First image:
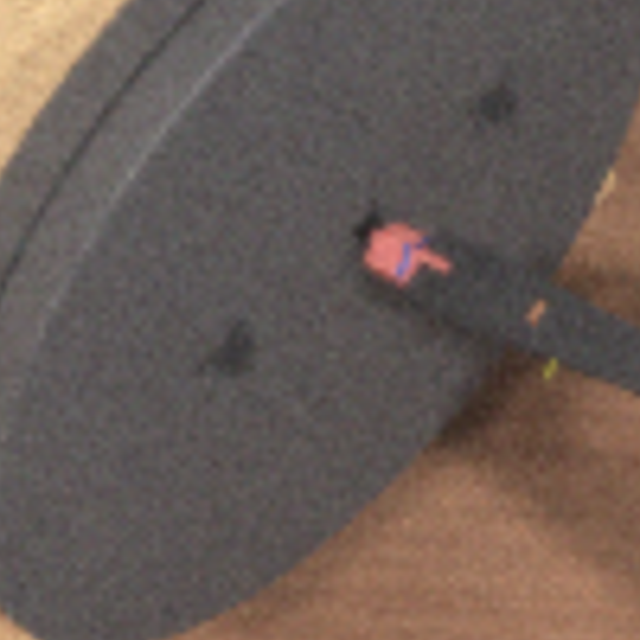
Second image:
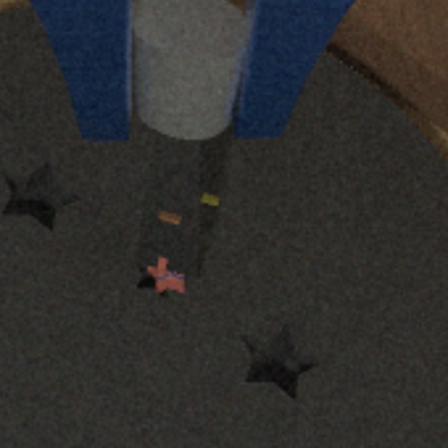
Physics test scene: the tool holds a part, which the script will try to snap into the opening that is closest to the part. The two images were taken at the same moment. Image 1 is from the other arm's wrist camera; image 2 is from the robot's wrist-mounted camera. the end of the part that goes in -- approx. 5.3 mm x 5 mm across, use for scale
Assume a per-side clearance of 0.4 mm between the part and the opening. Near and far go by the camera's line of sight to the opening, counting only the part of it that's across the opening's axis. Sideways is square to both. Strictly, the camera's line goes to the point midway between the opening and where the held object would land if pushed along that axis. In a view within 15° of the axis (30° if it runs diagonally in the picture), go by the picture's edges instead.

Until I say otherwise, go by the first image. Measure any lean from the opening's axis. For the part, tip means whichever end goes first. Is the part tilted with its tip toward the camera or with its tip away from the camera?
It's tilted 8° with its tip away from the camera.

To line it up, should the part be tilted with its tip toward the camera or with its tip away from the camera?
Tilt it 8° with its tip toward the camera.

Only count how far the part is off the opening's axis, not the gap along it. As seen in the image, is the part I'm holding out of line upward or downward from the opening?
downward

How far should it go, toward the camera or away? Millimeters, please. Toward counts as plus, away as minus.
-2 mm

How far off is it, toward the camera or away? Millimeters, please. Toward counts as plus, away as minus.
+2 mm

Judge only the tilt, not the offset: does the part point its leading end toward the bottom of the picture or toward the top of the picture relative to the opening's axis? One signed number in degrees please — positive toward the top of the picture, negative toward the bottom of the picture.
-11

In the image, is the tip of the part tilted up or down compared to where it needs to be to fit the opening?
down

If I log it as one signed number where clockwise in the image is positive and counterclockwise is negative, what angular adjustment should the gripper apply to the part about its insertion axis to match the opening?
17°

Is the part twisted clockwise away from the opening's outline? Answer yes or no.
No
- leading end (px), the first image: (380, 246)
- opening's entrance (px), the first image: (371, 224)
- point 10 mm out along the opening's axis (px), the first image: (446, 280)
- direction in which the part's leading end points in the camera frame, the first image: [-0.83, -0.29, 0.48]
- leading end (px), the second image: (169, 277)
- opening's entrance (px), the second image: (156, 276)
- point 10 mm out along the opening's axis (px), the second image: (176, 235)
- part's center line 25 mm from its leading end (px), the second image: (176, 180)
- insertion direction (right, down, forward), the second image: [-0.20, 0.34, 0.92]
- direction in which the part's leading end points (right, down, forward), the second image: [0.01, 0.27, 0.96]
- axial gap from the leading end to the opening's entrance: 3 mm
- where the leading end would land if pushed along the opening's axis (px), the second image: (163, 289)
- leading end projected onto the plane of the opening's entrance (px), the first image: (357, 229)
